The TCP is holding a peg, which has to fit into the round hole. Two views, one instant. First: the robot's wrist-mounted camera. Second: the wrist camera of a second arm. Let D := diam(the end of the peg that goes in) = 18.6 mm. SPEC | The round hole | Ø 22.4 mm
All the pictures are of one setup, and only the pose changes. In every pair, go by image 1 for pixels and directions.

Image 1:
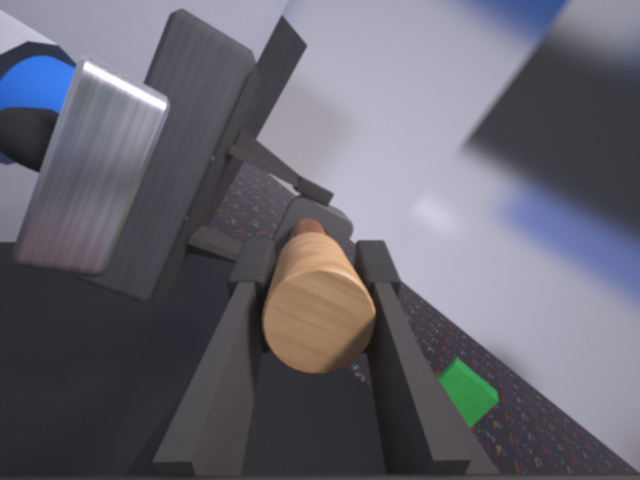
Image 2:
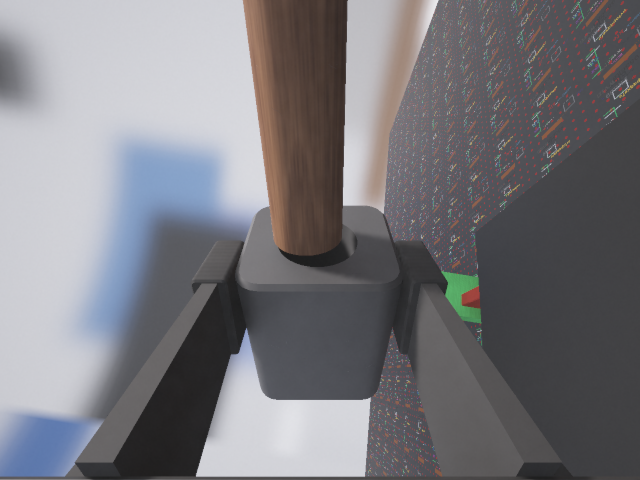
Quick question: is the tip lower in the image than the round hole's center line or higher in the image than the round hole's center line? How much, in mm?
2.9 mm higher
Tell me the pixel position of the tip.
x=307, y=235
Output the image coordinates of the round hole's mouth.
x=308, y=239
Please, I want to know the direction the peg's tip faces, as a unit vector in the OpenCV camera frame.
[-0.06, -0.18, 0.98]
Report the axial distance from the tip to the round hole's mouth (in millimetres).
2.9

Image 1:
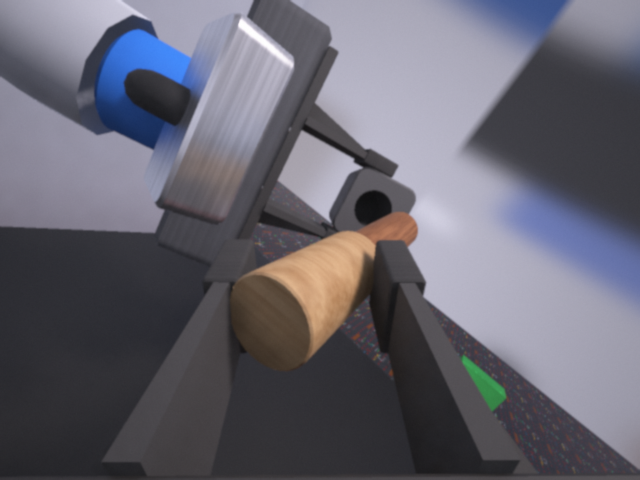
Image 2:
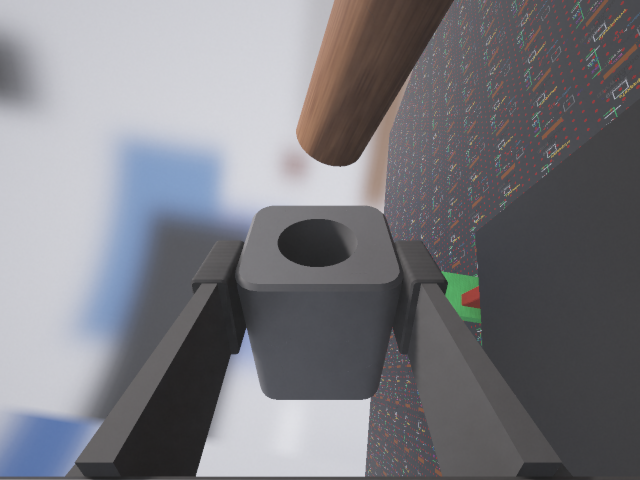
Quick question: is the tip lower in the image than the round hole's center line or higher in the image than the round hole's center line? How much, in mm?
8.6 mm lower
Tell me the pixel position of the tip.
x=399, y=229
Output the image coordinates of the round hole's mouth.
x=373, y=209
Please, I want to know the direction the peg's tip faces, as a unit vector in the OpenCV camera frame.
[0.49, -0.22, 0.84]
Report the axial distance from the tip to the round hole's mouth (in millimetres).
24.6

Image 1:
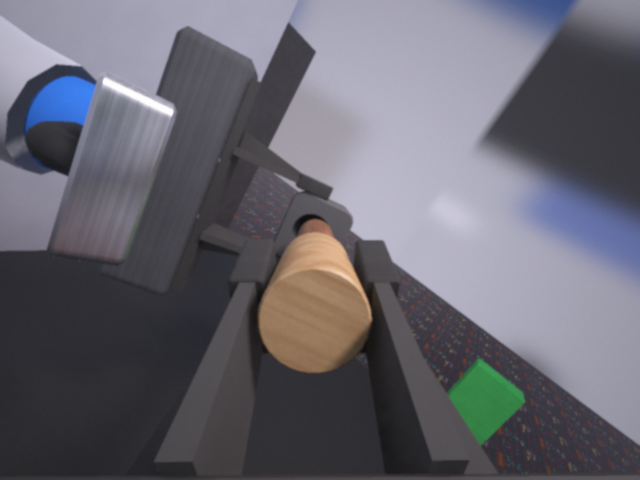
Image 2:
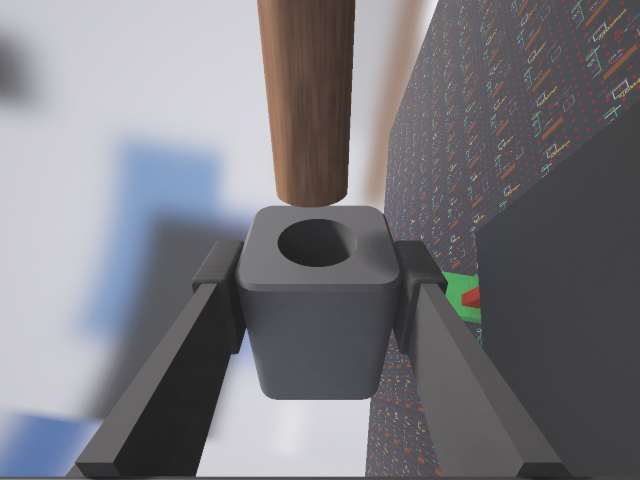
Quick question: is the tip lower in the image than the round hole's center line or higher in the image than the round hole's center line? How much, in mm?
0.1 mm lower
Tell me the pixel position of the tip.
x=315, y=236
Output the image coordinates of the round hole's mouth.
x=310, y=232
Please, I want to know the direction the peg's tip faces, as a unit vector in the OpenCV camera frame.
[-0.01, -0.18, 0.98]
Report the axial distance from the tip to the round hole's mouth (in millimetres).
13.9

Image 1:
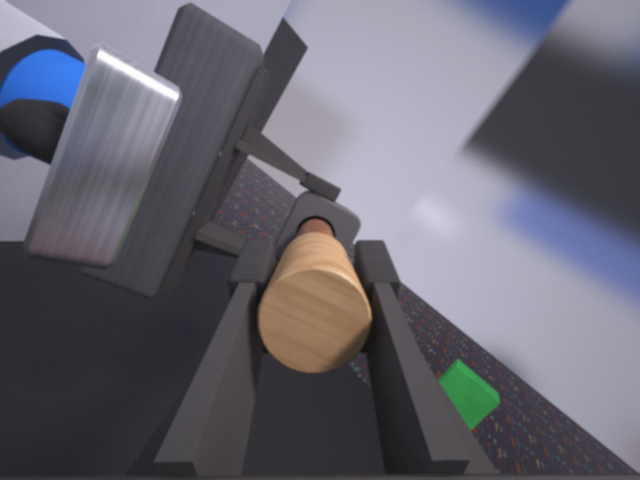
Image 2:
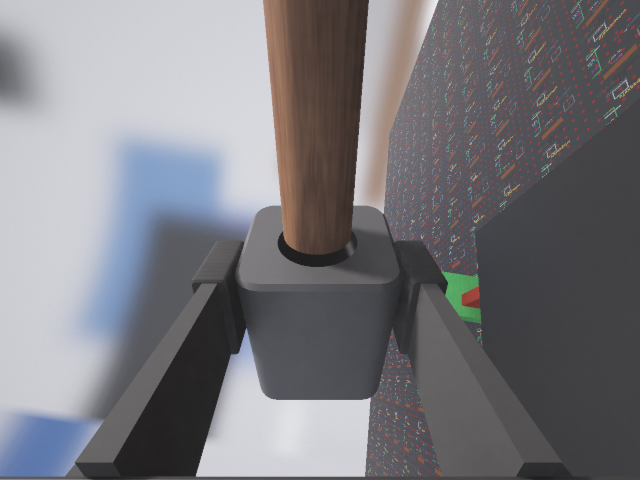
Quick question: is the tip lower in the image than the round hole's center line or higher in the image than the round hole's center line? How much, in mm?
0.0 mm
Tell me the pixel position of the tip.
x=315, y=236
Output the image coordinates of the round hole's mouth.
x=315, y=235
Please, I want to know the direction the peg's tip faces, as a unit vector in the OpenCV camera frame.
[-0.01, -0.18, 0.98]
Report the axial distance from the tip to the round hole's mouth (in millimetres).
2.5

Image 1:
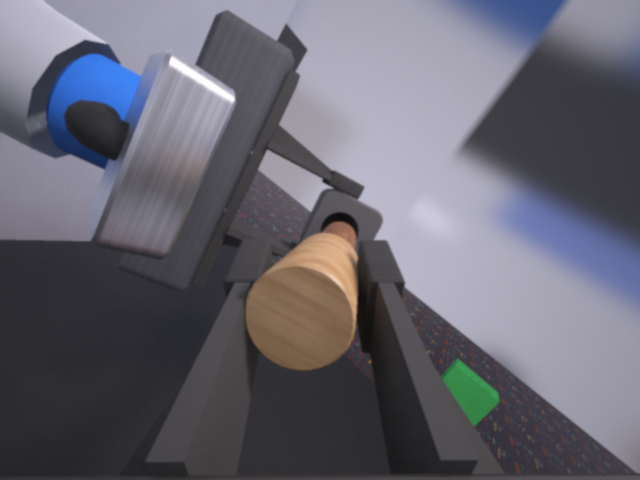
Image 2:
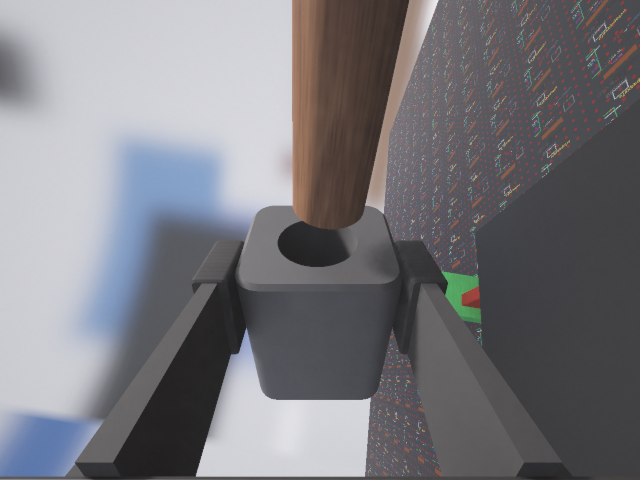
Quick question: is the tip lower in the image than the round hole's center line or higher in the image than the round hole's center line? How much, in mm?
2.6 mm lower
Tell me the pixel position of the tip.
x=339, y=238
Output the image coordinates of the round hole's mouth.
x=339, y=231
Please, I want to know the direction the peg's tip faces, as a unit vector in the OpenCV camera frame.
[0.14, -0.16, 0.98]
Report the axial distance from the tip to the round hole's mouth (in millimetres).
11.6
